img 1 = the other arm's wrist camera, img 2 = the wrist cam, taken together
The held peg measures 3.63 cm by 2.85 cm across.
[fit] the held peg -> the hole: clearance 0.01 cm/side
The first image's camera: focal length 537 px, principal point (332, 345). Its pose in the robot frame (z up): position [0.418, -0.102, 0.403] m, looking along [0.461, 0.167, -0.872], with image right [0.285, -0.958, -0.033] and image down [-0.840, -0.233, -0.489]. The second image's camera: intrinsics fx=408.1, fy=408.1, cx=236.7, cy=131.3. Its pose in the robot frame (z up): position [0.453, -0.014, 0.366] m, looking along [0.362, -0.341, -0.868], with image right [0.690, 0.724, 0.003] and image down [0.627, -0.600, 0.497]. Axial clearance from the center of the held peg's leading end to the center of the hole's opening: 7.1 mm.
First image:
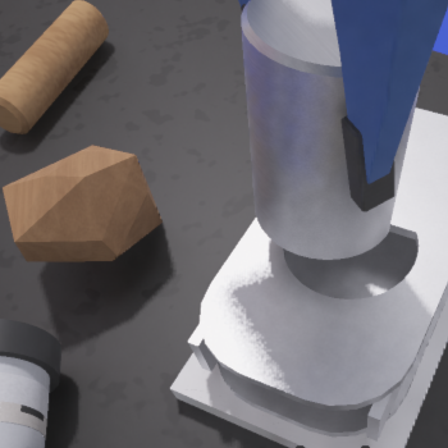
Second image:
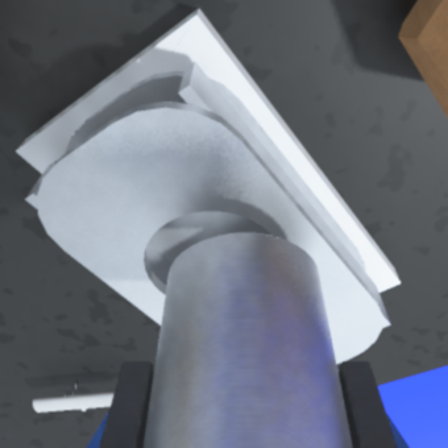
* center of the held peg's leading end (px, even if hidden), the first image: (324, 210)
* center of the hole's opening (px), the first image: (350, 243)
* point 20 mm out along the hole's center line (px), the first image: (350, 187)
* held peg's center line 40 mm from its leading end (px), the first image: (335, 60)
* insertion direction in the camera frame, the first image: [0.03, 0.49, 0.87]
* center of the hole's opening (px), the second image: (213, 264)
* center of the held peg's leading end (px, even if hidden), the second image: (243, 277)
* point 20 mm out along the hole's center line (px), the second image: (209, 335)
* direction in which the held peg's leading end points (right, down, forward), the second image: [-0.01, -0.59, 0.80]
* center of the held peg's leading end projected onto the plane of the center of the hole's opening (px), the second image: (243, 255)
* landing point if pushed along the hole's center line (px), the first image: (325, 229)
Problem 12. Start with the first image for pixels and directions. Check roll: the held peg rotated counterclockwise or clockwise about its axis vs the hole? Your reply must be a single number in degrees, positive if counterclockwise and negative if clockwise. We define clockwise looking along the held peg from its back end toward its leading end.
-36
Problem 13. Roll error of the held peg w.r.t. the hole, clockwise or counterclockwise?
clockwise
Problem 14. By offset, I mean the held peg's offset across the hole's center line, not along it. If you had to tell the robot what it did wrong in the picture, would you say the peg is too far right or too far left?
I'd say it's too far left.
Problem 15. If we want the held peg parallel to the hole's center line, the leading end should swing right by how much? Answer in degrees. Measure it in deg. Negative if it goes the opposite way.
6
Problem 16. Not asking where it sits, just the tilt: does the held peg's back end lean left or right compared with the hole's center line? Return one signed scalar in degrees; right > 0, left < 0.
6
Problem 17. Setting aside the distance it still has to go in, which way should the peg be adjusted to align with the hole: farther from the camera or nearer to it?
Nearer
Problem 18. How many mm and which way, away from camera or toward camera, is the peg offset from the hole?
5.3 mm away from the camera.
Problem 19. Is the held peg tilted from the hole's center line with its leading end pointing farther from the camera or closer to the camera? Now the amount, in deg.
closer, 3 deg
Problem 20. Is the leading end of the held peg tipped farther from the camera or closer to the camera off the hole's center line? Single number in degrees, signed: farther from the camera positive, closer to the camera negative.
-3
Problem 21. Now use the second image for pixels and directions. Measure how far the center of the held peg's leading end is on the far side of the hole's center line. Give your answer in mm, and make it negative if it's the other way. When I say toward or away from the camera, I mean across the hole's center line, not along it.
-3.4
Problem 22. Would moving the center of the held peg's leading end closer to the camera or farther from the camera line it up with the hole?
farther
